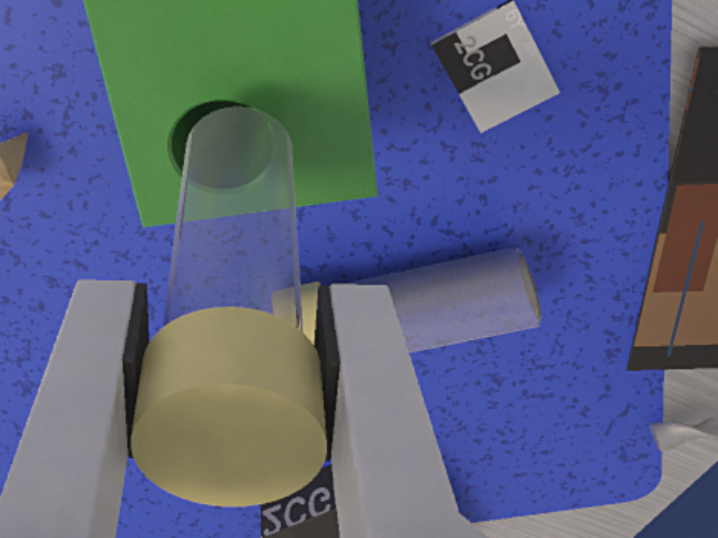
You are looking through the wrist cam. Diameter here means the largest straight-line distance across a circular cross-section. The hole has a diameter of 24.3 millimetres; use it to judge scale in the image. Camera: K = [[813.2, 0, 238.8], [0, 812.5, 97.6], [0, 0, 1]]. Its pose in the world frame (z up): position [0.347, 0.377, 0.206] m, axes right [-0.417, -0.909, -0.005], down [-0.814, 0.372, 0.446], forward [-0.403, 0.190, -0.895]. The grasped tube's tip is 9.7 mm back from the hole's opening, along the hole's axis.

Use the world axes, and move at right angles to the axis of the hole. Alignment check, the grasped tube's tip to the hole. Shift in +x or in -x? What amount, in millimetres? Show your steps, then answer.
Move right ≈ -3.9 mm, along [-0.44, -0.90, 0.00]
Move away from the camera ≈ 5.5 mm, along [-0.90, 0.44, 0.00]
x: -3.9 × -0.44 + 5.5 × -0.9 = -3.2 mm
=> 3.2 mm -x
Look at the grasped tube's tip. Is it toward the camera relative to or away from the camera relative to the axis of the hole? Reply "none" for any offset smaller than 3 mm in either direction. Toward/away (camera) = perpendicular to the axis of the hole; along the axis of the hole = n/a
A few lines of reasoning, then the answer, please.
Leading end at (239, 148), hole at (222, 147)
Gap along the axis ≈ 9.7 mm
Pushed straight in, it lands at (239, 128)
Its miss has a component of 20.3 px toward the camera
Scale that way ≈ 3.71 px/mm
Offset = 20.3 / 3.71 = 5.5 mm
=> toward
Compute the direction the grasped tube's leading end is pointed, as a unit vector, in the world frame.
[0.08, -0.05, -1.00]
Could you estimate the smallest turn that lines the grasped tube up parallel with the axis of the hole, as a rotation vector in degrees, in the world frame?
[3, 4, 0]
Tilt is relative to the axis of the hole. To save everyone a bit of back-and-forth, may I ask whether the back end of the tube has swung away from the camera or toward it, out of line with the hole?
Away
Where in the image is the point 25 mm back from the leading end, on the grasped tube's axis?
(236, 222)
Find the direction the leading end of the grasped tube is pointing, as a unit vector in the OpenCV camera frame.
[0.02, -0.53, 0.85]
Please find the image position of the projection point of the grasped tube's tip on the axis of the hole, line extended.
(221, 169)
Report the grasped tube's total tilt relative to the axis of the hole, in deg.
5
